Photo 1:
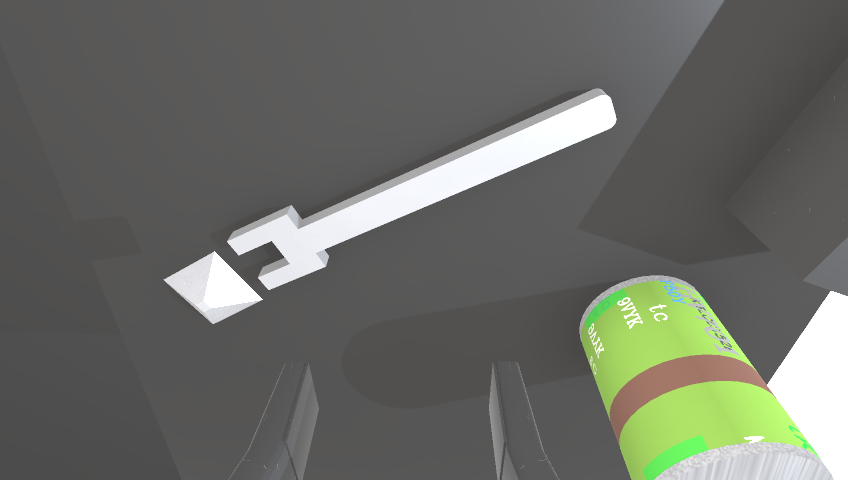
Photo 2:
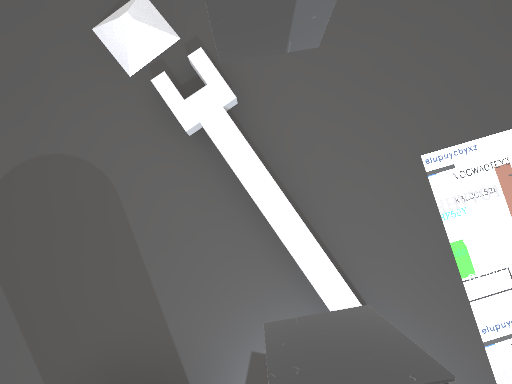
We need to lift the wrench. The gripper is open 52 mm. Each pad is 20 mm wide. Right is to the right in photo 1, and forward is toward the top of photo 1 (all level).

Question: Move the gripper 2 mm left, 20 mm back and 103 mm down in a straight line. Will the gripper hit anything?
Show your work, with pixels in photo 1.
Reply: Path of the gripper's tip: (402, 386) to (410, 246)
Height above the table: 124 mm to 21 mm
Nothing is in the way.
Answer: No.
